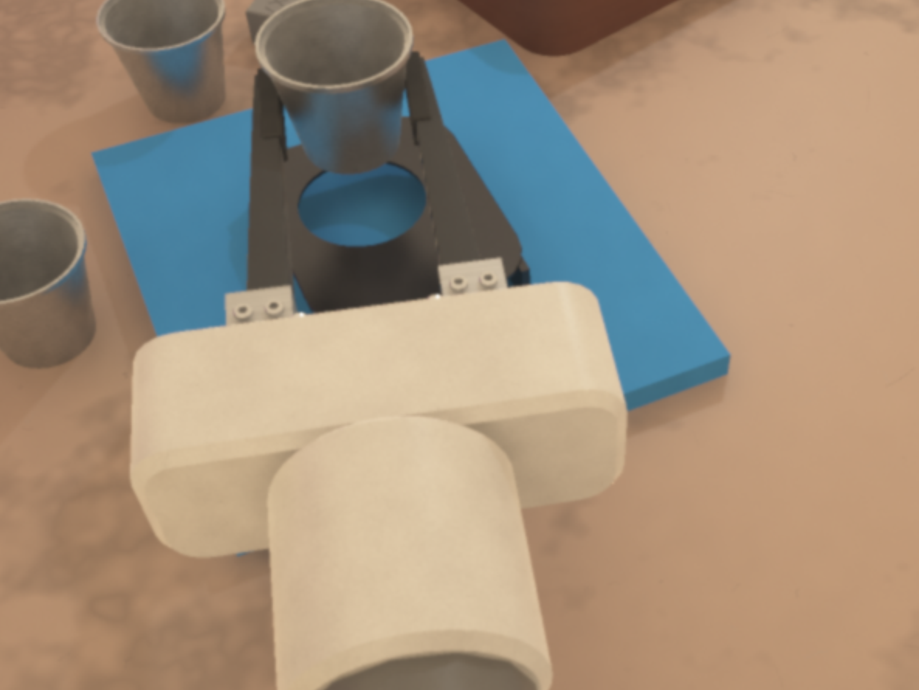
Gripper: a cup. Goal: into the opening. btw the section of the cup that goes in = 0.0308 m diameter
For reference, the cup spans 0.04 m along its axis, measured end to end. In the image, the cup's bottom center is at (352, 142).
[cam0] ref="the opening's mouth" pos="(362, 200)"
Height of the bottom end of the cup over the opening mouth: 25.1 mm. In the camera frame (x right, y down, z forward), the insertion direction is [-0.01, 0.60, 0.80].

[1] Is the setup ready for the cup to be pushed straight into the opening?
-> Yes. It's lined up and straight, so guide it straight in.
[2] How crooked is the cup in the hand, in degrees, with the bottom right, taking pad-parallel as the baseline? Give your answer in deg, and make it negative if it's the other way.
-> 0
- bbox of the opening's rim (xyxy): [297, 158, 426, 245]
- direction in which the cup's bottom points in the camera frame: [-0.02, 0.60, 0.80]
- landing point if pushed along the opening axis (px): (362, 200)
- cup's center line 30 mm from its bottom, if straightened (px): (338, 65)
